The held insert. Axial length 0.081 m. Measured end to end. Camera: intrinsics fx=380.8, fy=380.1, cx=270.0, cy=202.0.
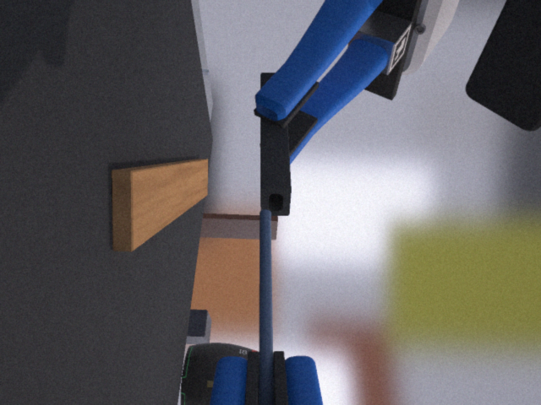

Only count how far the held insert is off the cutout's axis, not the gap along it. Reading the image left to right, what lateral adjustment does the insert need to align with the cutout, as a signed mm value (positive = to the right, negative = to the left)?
+3 mm
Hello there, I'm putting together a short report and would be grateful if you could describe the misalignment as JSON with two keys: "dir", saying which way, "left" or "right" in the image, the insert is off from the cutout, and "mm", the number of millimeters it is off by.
{"dir": "left", "mm": 3}
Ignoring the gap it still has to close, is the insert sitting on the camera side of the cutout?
Yes
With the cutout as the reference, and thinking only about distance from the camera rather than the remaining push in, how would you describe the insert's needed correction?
Further from the camera
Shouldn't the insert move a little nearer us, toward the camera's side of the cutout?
No
